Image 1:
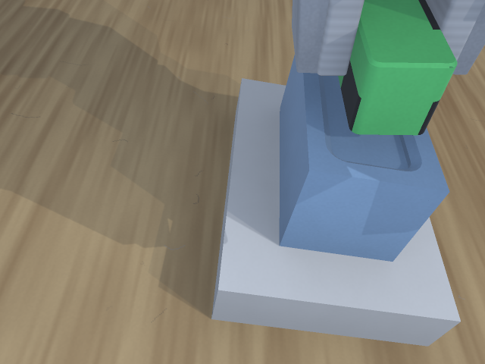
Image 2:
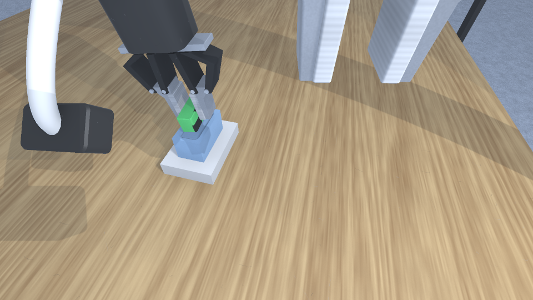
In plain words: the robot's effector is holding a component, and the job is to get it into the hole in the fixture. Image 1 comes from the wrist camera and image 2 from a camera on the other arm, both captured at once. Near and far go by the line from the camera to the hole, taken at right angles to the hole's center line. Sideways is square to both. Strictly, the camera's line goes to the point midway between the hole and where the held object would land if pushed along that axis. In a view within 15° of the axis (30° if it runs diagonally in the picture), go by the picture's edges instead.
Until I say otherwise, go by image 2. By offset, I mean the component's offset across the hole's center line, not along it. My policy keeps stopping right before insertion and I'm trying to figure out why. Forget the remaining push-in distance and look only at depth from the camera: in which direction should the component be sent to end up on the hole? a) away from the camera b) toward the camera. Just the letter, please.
b
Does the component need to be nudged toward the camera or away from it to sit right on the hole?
Toward it
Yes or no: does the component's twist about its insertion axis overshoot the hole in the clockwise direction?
No
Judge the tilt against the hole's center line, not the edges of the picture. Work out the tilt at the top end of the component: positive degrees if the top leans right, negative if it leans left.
-9°
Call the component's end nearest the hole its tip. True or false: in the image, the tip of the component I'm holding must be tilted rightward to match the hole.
False
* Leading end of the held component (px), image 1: (370, 74)
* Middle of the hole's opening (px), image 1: (362, 98)
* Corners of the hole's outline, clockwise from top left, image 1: (321, 46), (382, 57), (416, 167), (334, 154)
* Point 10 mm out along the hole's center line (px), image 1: (376, 67)
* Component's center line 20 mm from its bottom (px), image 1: (391, 3)
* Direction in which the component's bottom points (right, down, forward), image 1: [0.00, 0.62, 0.78]
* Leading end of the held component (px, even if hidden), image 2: (197, 118)
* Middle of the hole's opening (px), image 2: (197, 123)
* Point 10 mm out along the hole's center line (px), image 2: (195, 116)
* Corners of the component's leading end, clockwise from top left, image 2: (198, 105), (210, 105), (196, 132), (183, 131)
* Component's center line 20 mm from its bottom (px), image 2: (191, 104)
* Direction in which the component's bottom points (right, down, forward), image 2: [0.14, 0.65, 0.74]
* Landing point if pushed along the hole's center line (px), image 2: (198, 122)
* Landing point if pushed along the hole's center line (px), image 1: (361, 93)
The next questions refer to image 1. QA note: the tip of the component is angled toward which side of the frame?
Right
